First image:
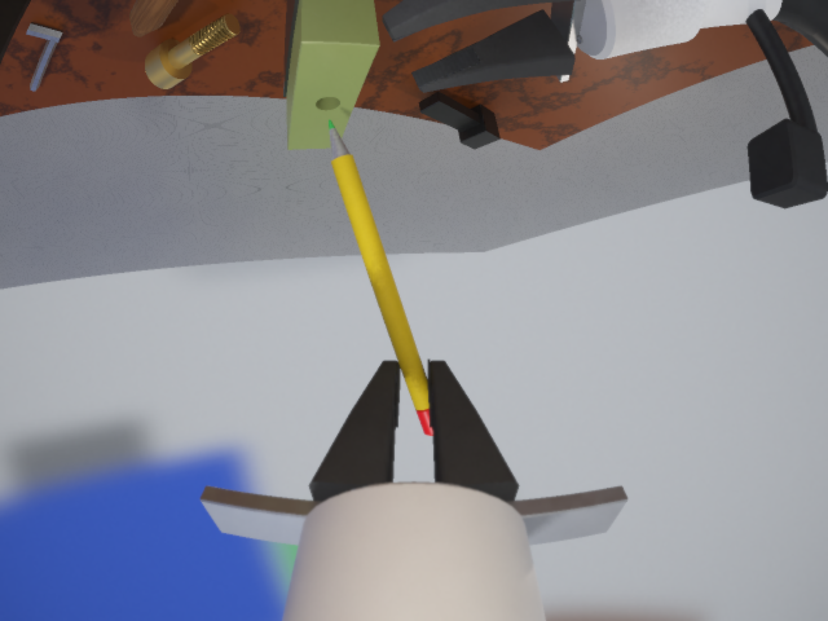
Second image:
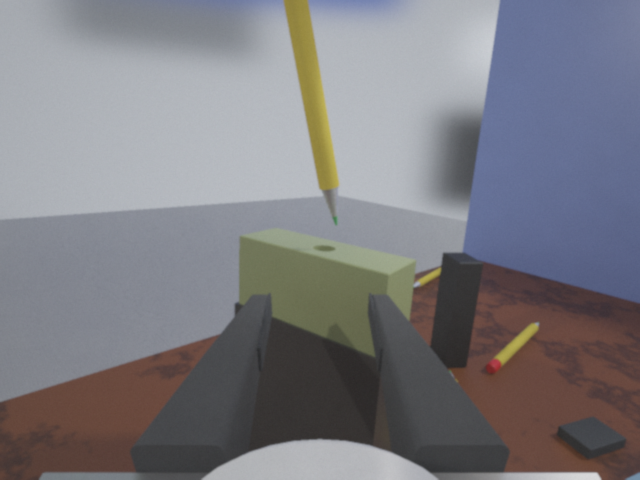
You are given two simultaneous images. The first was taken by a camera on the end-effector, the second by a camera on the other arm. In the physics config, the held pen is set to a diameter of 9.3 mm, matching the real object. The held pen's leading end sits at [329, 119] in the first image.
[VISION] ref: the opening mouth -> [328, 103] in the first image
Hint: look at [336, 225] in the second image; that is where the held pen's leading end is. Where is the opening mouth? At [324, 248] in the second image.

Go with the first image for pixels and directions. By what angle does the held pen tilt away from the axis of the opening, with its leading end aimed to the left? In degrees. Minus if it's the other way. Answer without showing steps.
12
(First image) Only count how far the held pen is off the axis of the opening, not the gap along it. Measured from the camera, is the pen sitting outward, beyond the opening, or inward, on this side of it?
Inward
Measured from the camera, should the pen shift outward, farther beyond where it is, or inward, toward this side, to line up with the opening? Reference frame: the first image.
Outward
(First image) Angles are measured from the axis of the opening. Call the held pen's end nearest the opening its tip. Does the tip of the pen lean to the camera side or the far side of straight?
It leans to the camera side, by 9°.
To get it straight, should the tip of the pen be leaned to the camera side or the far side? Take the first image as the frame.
Lean it 9° to the far side.
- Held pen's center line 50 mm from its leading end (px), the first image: [366, 232]
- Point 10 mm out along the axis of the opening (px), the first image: [329, 122]
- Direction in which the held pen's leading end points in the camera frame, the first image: [-0.31, -0.93, -0.18]
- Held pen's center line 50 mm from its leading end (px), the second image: [316, 112]
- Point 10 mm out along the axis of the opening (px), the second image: [325, 227]
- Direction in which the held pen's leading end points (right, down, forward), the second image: [0.18, 0.91, 0.36]
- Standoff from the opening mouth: 12 mm
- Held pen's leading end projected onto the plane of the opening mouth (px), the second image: [334, 250]
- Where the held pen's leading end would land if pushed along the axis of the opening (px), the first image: [328, 96]
